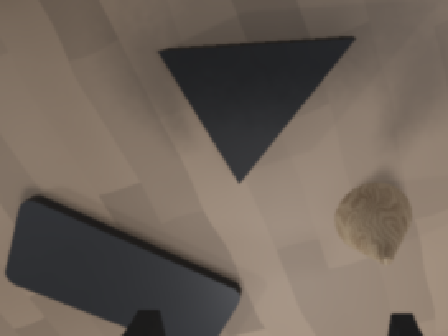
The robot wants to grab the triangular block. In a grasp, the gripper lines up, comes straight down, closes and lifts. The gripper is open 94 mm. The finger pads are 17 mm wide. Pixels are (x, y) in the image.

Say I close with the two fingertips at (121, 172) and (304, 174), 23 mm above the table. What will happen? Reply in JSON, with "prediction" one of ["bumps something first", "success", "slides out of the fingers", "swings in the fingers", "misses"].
{"prediction": "misses"}
